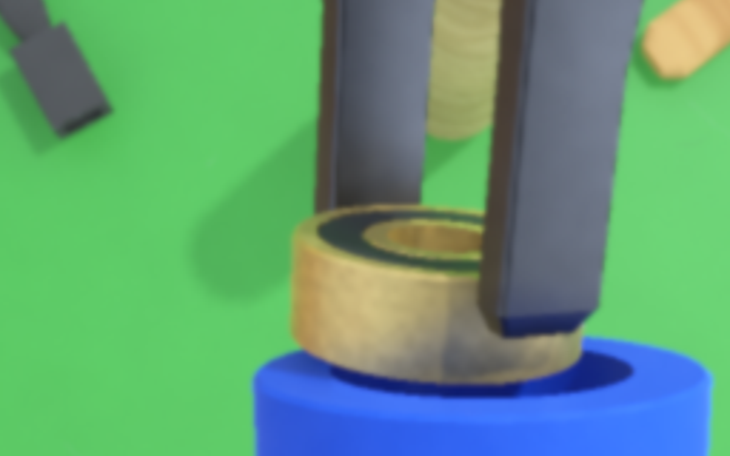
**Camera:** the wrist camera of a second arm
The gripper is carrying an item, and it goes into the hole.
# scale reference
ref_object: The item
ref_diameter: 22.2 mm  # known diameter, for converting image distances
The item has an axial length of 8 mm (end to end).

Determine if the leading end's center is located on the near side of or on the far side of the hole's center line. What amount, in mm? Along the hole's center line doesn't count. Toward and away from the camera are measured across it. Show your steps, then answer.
Leading end at [435, 336], hole at [481, 368]
Gap along the axis ≈ 1.8 mm
Pushed straight in, it lands at [436, 360]
Its miss has a component of 8.4 px to the far side
Scale that way ≈ 2.42 px/mm
Offset = 8.4 / 2.42 = 3.5 mm
So: far side, 3.5 mm

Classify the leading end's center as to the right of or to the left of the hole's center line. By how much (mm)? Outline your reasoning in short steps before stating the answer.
Leading end at [435, 336], hole at [481, 368]
Gap along the axis ≈ 1.8 mm
Pushed straight in, it lands at [436, 360]
Its miss has a component of 45.6 px left
Scale that way ≈ 13.23 px/mm
Offset = 45.6 / 13.23 = 3.4 mm
So: left, 3.4 mm

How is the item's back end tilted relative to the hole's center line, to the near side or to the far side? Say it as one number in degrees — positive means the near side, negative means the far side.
7

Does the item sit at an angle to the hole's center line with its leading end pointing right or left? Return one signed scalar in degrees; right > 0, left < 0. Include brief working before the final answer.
Leading end at [435, 336]
10 mm back along its center line: [445, 205]
If it were straight, that would be at [434, 202]
The difference has a component of 10.9 px right
At about 13.51 px/mm, that's 10.9 / 13.51 = 0.8 mm
Its back end leans asin(0.8 / 10) = 5° that way, so its leading end points left
So: -5
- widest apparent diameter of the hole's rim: 305 px
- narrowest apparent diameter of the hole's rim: 57 px
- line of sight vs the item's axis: 73 degrees
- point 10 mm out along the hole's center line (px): [481, 232]
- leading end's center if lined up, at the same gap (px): [481, 344]
